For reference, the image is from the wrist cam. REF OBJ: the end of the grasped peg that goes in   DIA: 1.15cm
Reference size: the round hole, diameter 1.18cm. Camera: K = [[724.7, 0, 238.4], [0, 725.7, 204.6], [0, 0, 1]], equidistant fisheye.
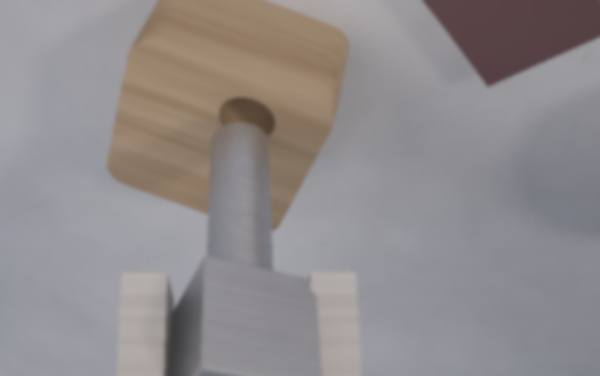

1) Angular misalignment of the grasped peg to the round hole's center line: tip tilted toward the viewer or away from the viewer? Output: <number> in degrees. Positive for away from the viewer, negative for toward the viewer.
5

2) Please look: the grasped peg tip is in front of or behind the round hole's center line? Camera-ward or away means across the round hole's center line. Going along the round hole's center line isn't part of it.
Behind

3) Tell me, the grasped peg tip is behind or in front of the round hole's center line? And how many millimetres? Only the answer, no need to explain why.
Behind, 1.7 mm

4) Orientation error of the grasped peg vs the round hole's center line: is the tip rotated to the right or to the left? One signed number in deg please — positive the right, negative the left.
-13

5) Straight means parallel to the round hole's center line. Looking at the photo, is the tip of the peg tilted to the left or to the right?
To the left.

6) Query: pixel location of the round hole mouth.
(246, 119)

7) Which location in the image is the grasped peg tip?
(239, 143)

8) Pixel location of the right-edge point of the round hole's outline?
(274, 128)

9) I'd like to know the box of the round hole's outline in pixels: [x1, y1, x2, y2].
[218, 97, 275, 140]

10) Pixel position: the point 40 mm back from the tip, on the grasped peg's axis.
(239, 314)

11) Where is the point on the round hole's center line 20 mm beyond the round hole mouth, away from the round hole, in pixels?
(222, 191)

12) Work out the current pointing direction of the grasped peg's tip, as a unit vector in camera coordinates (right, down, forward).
[0.00, -0.75, 0.66]

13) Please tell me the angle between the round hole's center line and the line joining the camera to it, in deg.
45°

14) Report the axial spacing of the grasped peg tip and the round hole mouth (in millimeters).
5.5 mm

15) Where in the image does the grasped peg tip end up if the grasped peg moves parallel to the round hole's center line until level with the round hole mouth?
(245, 125)

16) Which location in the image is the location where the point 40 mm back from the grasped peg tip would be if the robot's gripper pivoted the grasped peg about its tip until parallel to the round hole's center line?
(184, 311)

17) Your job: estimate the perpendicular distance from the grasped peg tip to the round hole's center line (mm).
1.7 mm

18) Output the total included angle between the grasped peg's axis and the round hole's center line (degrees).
13°
